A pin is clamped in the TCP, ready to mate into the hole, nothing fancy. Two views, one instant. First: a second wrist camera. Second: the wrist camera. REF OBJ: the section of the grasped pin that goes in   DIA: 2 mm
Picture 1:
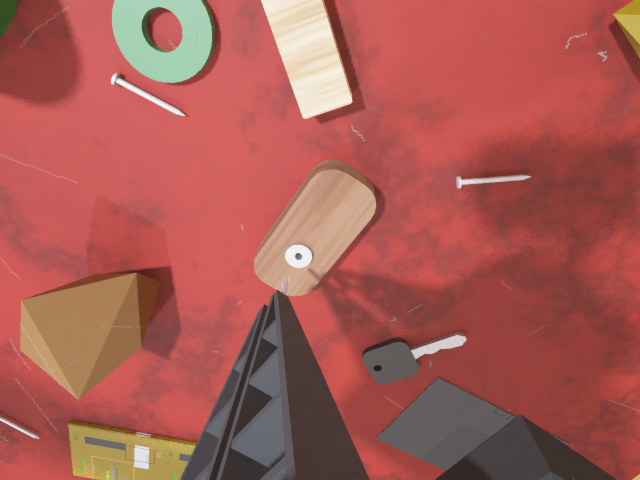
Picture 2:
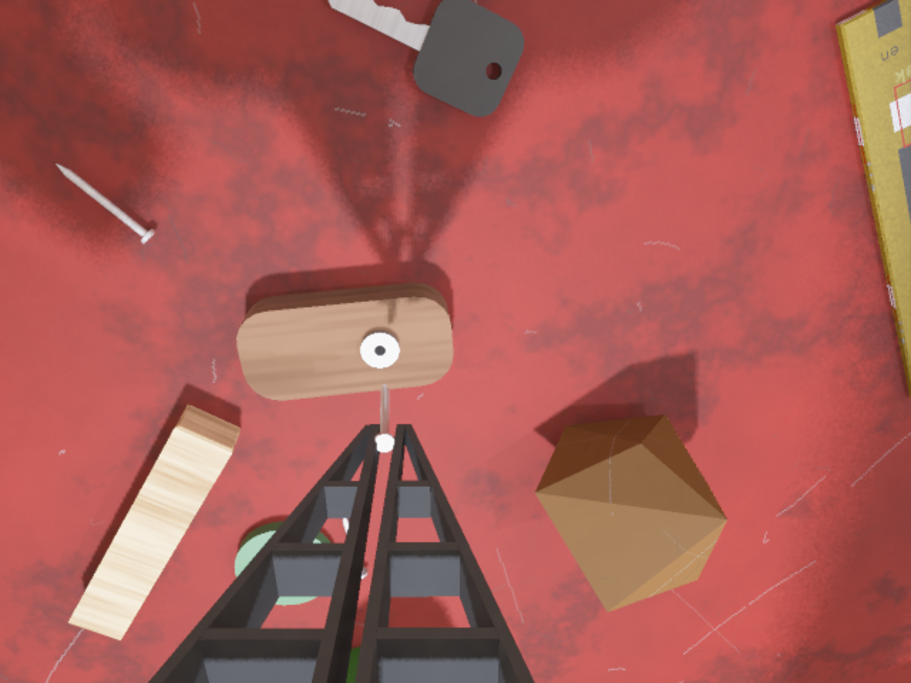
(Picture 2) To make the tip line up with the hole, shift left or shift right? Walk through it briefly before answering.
Tip at (384, 384), hole at (380, 350)
Gap along the axis ≈ 14.3 mm
Pushed straight in, it lands at (385, 359)
Its miss has a component of 5.4 px right
Scale that way ≈ 3.68 px/mm
Offset = 5.4 / 3.68 = 1.5 mm
Answer: left
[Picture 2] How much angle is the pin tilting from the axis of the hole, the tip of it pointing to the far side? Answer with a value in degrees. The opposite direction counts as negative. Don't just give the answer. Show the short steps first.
If it were straight, the pin would be seen about 29° from end-on
It's seen about 29° from end-on
Its tail end leans 29 - 29 = 0°
Answer: 0
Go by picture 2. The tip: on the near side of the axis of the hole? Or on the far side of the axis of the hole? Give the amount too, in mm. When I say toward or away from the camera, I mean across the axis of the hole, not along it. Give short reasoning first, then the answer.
Picture 2: tip at (384, 384), hole at (380, 350)
Picture 1: tip at (287, 274), hole at (298, 256)
Let g be the gap along the axis, d the offset away from picture 2's camera, and s the offset to the right in picture 2
s ≈ 1.5 mm
In picture 2 it looks 8.5 mm out along the axis: 0.43 g + 0.9 d - 0.01 s = 8.5
In picture 1 it looks 7.3 mm out along the axis: 0.52 g - 0.46 d + 0.72 s = 7.3
Solving: g = 14.3 mm, d = 2.6 mm
Answer: 2.6 mm to the far side
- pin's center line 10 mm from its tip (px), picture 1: (284, 290)
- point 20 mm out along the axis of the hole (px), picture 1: (293, 285)
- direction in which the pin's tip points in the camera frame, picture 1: [0.05, -0.48, 0.87]
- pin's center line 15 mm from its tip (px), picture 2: (384, 415)
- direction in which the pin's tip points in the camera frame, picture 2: [-0.08, -0.42, 0.90]
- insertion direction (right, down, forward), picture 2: [-0.08, -0.42, 0.90]
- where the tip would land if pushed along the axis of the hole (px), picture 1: (291, 254)
